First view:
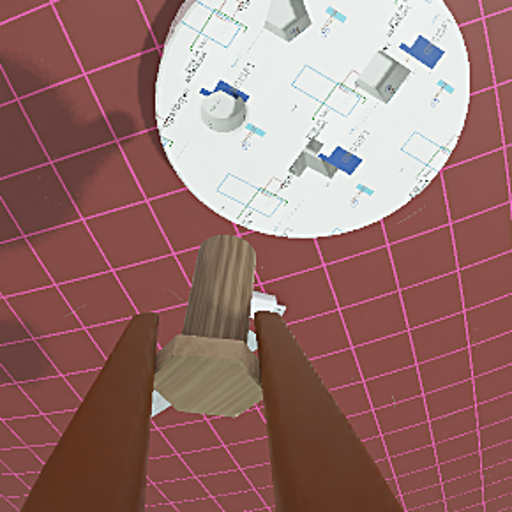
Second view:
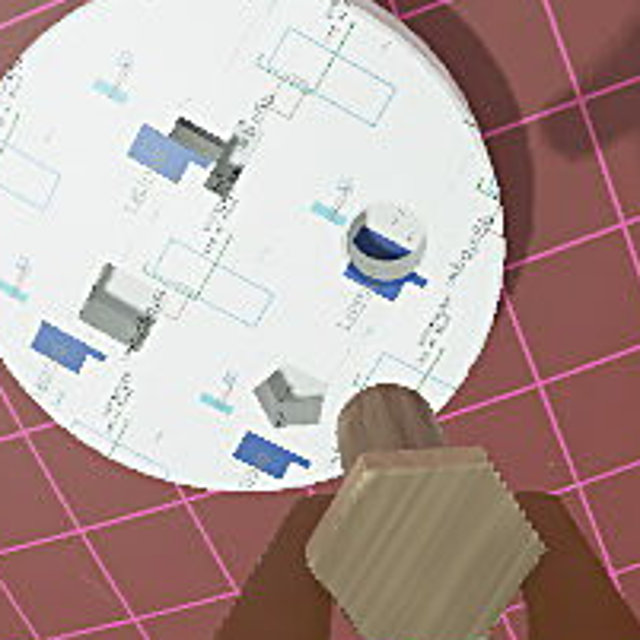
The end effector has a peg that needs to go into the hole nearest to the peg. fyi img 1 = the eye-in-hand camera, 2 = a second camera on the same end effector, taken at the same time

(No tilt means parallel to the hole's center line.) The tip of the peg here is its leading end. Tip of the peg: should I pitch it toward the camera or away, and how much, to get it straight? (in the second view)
Toward, 7°
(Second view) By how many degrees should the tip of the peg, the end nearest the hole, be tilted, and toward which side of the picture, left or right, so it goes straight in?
7° to the right
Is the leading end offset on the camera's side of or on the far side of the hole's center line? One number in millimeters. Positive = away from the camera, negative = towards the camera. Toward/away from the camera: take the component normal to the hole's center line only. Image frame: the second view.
0.0
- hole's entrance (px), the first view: (223, 113)
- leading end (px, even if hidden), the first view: (227, 250)
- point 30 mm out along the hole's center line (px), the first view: (224, 151)
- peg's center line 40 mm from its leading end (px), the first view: (208, 374)
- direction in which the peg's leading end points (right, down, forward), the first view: [0.12, -0.52, 0.85]
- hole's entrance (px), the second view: (386, 244)
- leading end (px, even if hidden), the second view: (384, 425)
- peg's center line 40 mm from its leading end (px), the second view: (423, 545)
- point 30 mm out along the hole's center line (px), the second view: (385, 293)
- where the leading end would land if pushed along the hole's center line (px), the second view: (386, 244)
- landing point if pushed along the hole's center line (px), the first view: (223, 113)
